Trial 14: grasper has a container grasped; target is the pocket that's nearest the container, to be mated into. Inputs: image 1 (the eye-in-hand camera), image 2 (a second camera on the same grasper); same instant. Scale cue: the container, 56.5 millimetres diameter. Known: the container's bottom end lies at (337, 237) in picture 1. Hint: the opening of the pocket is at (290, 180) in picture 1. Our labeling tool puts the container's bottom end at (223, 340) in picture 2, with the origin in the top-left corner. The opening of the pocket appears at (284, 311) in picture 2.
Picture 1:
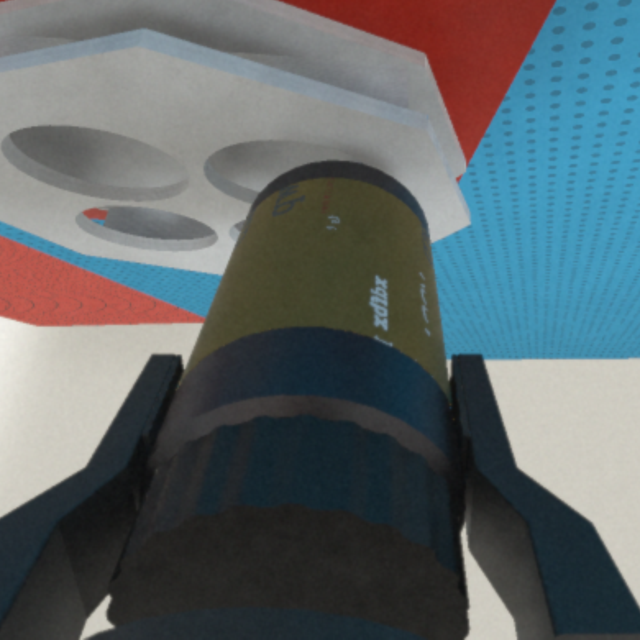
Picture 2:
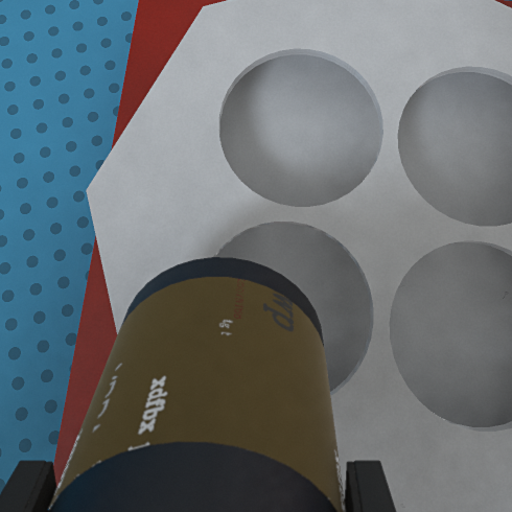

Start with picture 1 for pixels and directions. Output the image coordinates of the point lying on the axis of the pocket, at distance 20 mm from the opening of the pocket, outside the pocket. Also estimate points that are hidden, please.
(282, 238)
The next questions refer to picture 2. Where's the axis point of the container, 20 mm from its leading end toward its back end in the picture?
(216, 393)
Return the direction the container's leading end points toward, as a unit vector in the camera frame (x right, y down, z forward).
[0.00, -0.32, 0.95]
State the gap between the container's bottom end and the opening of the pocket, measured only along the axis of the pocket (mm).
21.6
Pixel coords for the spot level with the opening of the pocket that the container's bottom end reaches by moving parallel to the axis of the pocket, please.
(227, 334)
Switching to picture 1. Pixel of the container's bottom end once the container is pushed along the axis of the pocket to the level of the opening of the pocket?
(342, 172)
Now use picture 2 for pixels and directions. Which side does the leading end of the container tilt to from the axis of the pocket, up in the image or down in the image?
up
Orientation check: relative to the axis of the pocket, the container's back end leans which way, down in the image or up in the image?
down
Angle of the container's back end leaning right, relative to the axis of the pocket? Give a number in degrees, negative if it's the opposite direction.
-1
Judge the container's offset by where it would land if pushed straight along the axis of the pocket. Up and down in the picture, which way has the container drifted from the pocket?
Down
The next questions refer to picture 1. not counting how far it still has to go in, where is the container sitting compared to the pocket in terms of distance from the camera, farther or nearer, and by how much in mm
nearer, 9.7 mm
